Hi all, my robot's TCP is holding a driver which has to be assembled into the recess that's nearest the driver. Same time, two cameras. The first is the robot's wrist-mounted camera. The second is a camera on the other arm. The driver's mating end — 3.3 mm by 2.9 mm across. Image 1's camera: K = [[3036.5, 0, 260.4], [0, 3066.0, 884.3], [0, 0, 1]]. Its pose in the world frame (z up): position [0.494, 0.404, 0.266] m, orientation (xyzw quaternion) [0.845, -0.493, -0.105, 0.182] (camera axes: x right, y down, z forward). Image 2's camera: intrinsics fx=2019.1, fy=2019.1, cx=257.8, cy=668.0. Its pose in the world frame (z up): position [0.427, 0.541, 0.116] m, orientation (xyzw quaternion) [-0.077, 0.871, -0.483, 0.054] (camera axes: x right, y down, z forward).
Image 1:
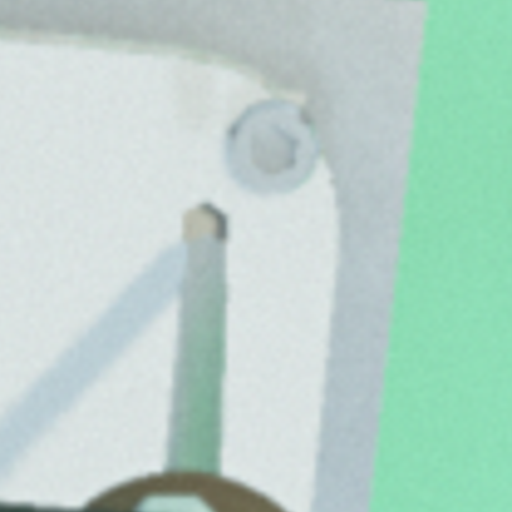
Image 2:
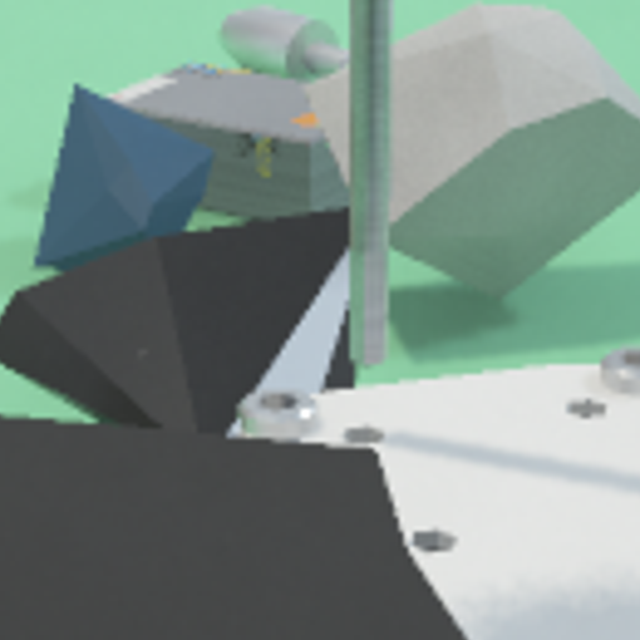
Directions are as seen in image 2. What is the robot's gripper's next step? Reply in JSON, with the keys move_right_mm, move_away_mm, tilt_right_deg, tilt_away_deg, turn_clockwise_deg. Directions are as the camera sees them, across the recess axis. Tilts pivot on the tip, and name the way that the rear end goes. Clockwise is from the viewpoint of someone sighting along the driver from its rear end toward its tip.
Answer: {"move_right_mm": -0.4, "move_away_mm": -0.4, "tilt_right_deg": 0, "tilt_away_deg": 0, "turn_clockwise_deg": 0}
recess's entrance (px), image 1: [205, 227]
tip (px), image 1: [206, 255]
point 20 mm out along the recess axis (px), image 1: [200, 291]
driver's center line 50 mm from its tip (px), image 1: [193, 452]
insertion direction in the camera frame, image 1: [0.00, -0.41, 0.91]
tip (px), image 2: [368, 359]
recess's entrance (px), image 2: [363, 435]
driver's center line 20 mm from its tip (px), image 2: [370, 126]
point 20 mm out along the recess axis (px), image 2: [365, 212]
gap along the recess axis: 7 mm
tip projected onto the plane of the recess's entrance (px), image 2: [367, 434]
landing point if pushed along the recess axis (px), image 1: [207, 234]
